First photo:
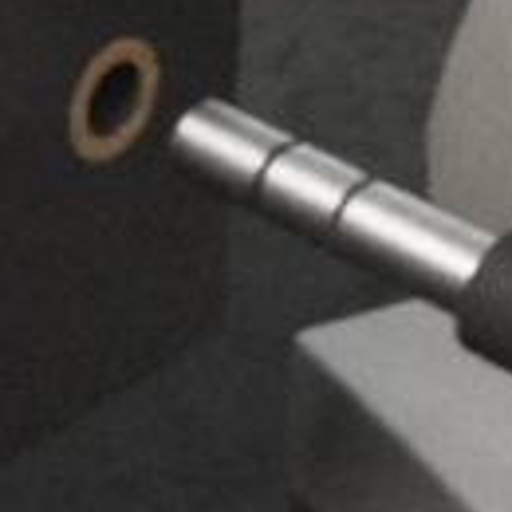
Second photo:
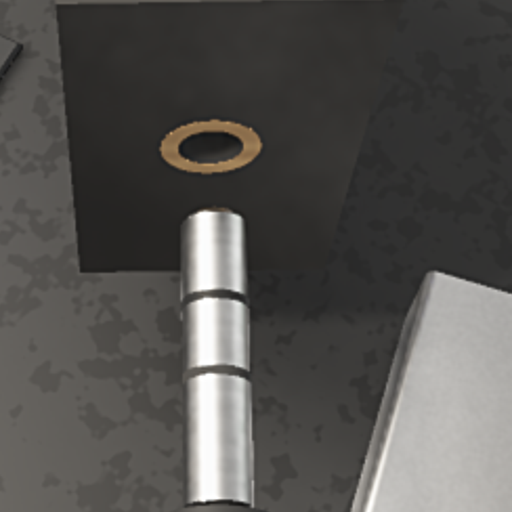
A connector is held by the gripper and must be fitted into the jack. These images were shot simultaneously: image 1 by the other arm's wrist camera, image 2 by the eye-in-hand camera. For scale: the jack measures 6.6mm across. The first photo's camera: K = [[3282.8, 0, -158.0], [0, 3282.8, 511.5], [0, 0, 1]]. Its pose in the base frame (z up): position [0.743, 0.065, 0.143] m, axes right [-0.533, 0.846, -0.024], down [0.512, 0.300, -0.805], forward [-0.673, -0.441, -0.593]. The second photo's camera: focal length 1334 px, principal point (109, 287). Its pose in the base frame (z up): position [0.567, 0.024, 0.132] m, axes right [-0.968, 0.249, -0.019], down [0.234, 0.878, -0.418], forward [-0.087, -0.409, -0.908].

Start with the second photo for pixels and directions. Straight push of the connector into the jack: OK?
Yes. It's lined up and straight, so slide it straight in.
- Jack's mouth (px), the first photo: (113, 99)
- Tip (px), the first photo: (190, 134)
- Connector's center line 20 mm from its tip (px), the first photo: (391, 236)
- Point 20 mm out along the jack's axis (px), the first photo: (311, 190)
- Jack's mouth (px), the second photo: (210, 147)
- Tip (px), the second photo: (213, 217)
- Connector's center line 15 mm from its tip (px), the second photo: (216, 360)
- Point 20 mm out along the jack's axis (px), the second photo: (218, 330)
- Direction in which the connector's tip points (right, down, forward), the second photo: [0.02, -0.92, 0.40]
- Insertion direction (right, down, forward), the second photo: [-0.01, -0.91, 0.42]
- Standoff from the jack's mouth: 0.0079 m
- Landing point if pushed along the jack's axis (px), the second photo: (210, 147)
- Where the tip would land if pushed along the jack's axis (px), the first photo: (113, 99)
